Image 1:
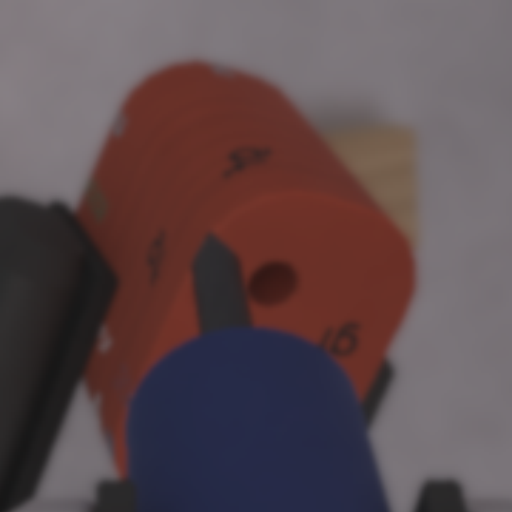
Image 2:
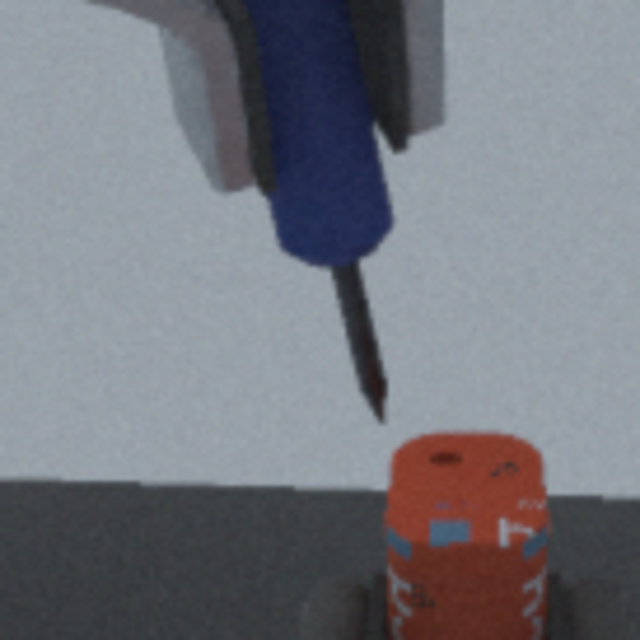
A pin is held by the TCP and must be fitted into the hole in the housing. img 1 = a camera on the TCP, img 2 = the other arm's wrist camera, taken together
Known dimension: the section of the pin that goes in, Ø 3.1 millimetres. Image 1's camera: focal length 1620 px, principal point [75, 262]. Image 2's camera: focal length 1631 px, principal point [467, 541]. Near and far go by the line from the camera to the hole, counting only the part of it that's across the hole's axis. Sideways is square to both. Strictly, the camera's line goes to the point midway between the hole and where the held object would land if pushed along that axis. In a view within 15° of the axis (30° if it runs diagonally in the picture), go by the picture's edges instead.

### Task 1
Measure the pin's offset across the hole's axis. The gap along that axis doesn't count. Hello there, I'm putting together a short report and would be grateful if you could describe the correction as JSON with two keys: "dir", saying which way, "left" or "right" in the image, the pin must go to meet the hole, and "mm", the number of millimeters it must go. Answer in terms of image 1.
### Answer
{"dir": "right", "mm": 2}
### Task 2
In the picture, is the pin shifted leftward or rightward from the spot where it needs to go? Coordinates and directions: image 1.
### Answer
It's shifted leftward.
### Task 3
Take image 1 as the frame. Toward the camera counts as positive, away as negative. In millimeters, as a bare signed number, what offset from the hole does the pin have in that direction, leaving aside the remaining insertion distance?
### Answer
7
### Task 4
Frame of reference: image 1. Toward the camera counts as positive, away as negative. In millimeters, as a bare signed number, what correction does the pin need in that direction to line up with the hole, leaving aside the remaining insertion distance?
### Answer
-7
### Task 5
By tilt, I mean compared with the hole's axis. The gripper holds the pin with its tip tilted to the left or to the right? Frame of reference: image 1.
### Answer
The tip is tilted to the right.
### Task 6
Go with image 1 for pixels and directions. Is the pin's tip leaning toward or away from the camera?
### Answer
It's leaning away from the camera.
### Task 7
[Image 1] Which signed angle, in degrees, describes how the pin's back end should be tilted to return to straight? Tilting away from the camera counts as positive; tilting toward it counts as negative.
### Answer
+6°
